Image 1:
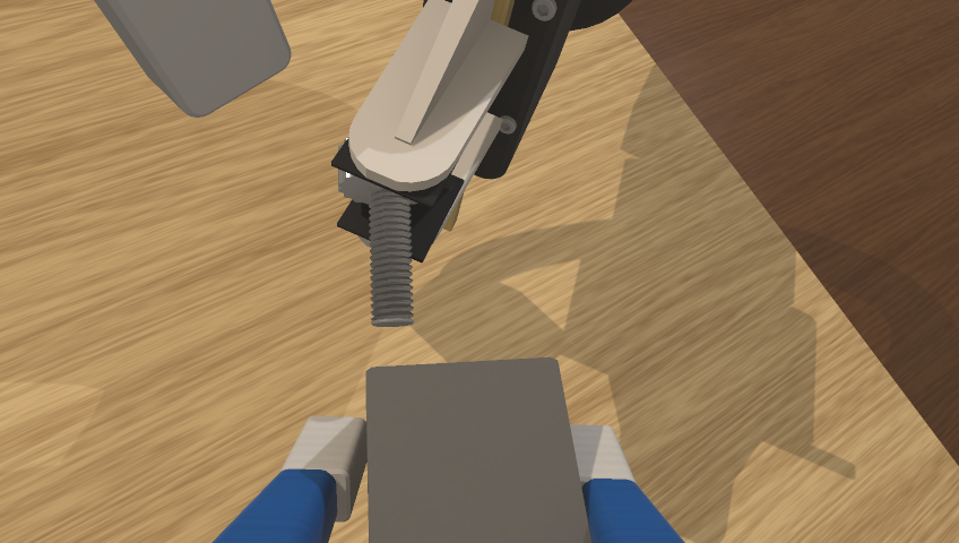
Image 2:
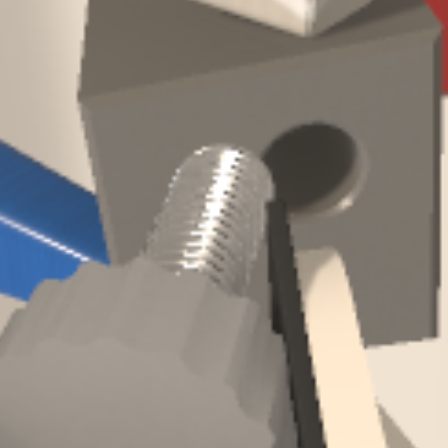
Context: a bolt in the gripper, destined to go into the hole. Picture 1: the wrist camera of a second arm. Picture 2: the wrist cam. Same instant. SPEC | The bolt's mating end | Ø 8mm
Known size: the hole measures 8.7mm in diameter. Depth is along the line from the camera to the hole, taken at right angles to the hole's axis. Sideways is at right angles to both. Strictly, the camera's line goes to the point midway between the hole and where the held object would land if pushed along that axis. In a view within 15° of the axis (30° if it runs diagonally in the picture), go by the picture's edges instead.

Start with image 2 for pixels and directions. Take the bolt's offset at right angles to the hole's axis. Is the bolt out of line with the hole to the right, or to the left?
left

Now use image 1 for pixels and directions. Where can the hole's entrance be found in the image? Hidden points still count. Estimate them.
[422, 393]

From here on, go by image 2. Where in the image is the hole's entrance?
[311, 173]

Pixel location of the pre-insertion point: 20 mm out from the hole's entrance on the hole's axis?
[347, 290]

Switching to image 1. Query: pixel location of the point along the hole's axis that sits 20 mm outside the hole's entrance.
[416, 296]

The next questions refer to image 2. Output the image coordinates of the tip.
[224, 188]

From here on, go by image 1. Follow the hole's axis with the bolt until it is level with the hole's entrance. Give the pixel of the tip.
[395, 384]

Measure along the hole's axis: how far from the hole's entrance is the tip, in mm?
11 mm

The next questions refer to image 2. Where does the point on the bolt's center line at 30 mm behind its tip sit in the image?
[131, 433]

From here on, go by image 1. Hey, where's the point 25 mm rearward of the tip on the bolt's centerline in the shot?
[389, 194]

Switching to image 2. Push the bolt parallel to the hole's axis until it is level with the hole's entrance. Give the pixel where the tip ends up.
[215, 132]

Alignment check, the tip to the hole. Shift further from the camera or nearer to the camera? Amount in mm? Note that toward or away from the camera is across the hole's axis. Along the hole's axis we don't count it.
further, 6 mm

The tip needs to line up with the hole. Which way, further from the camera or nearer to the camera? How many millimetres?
further, 6 mm

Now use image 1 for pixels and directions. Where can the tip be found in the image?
[392, 324]

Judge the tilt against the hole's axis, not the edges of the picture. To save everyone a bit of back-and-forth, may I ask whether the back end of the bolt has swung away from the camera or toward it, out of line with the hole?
Toward

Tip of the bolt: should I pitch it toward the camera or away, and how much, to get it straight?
Toward, 14°
